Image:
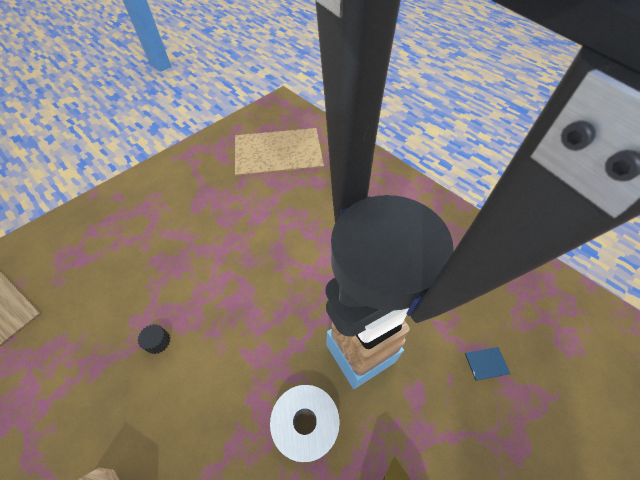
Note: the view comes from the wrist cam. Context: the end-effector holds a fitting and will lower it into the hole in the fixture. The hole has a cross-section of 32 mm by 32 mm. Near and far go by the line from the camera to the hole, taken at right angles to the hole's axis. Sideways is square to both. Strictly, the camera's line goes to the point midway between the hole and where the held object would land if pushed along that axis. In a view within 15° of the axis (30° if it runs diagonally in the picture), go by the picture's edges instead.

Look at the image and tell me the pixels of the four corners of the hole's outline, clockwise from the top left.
(340, 312), (377, 291), (404, 327), (366, 351)
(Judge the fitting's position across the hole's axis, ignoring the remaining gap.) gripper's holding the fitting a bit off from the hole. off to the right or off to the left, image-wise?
to the left
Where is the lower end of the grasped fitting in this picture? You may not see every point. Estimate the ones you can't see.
(371, 312)
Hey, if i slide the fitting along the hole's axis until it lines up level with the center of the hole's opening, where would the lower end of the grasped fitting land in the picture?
(367, 325)
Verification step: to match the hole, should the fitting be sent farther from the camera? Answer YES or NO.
YES
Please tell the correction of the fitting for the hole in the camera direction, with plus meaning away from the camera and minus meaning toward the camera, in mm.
+4.8 mm
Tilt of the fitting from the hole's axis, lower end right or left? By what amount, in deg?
1 degree right
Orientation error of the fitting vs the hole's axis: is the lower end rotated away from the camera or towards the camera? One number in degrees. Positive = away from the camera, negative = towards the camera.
1
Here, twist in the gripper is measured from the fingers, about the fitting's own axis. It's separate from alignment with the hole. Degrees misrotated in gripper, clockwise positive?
+3°
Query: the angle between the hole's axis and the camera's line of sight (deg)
23
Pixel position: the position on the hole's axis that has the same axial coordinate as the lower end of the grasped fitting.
(376, 307)
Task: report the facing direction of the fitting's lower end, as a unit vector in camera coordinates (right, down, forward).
[0.03, 0.53, 0.85]
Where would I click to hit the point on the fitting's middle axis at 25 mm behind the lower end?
(375, 296)
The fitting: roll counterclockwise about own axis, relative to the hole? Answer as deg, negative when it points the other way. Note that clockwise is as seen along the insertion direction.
-2
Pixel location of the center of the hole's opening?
(372, 320)
